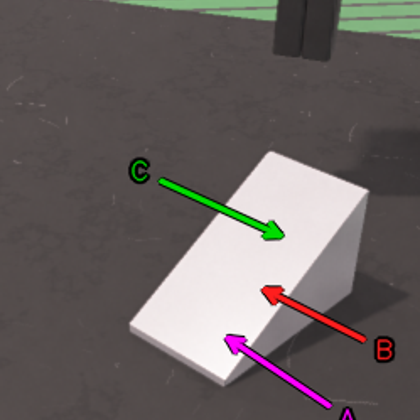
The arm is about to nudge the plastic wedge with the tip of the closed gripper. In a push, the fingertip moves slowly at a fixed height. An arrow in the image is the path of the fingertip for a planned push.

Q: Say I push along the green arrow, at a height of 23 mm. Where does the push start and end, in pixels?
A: From (161, 180) to (280, 235)

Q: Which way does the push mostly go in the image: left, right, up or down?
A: right

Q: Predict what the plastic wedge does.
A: It slides, and turns clockwise by about 25° (seen from above).
